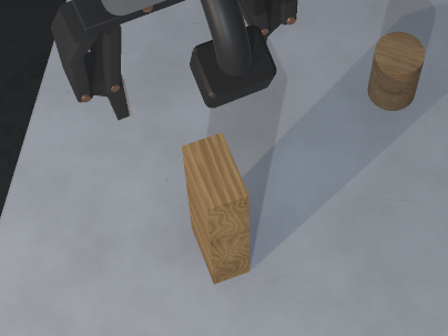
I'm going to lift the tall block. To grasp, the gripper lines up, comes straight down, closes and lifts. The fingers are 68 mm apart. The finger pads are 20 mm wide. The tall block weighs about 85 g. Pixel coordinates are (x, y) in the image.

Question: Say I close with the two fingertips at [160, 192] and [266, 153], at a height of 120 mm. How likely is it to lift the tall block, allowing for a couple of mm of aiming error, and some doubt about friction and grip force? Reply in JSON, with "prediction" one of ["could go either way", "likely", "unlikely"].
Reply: {"prediction": "could go either way"}
